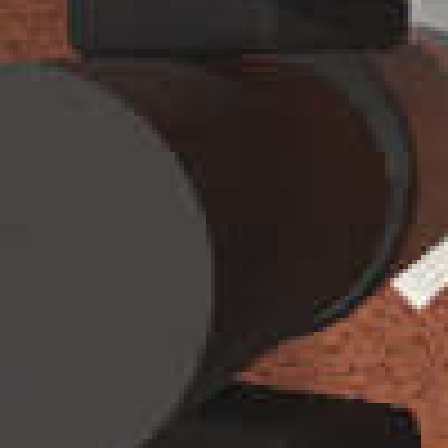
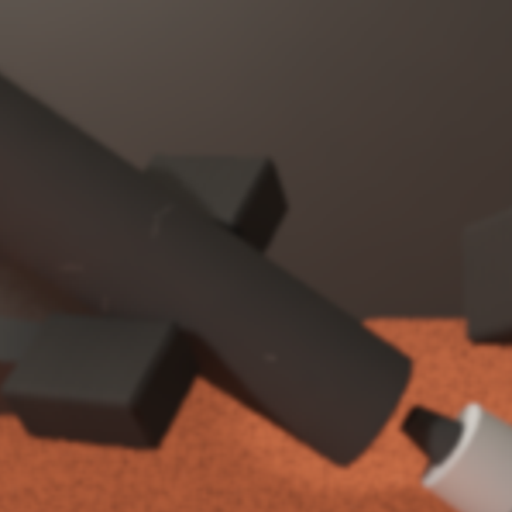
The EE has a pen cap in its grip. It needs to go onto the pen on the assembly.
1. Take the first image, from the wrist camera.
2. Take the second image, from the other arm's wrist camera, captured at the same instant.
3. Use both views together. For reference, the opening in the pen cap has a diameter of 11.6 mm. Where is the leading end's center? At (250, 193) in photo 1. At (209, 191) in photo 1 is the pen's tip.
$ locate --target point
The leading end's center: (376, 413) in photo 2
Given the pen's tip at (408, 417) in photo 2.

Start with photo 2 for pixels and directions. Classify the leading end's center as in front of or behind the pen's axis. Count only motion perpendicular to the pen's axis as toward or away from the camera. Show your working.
Leading end at (376, 413), pen at (408, 417)
Gap along the axis ≈ 2.5 mm
Pushed straight on, it lands at (396, 426)
Its miss has a component of 4.7 px away from the viewer
Scale that way ≈ 2.44 px/mm
Offset = 4.7 / 2.44 = 1.9 mm
Final answer: Behind
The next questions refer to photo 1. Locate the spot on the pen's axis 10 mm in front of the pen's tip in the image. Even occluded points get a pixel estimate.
(172, 201)
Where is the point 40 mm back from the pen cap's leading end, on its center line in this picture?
(70, 253)
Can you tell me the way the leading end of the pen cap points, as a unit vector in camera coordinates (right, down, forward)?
[0.27, -0.01, 0.96]
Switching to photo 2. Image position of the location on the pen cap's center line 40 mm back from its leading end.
(25, 179)
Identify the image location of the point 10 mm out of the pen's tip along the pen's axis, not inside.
(327, 362)
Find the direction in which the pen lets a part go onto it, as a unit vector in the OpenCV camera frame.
[0.81, 0.51, 0.29]
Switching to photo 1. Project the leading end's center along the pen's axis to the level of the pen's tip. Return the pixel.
(257, 191)
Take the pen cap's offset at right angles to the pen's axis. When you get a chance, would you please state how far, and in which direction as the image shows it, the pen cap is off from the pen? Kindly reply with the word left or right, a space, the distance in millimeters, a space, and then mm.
right 2.4 mm
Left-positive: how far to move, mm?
2.4 mm
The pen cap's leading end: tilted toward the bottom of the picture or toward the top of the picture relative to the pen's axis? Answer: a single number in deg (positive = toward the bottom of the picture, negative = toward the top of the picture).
0
